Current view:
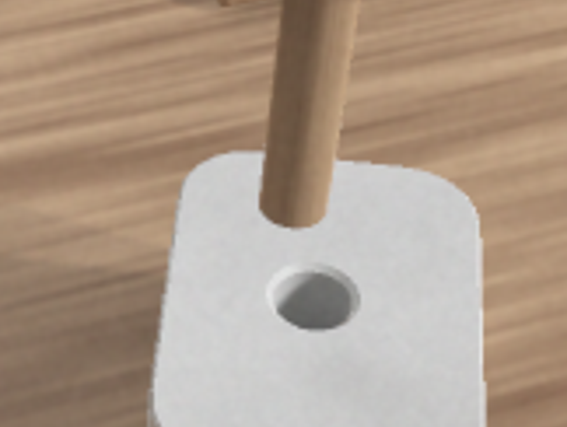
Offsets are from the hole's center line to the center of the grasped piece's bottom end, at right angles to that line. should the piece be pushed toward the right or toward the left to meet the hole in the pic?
toward the right

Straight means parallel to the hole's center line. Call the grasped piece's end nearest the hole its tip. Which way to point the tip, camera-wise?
Away from the camera.

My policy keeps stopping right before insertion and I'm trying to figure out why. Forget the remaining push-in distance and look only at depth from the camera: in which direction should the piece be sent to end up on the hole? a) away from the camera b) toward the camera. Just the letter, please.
a
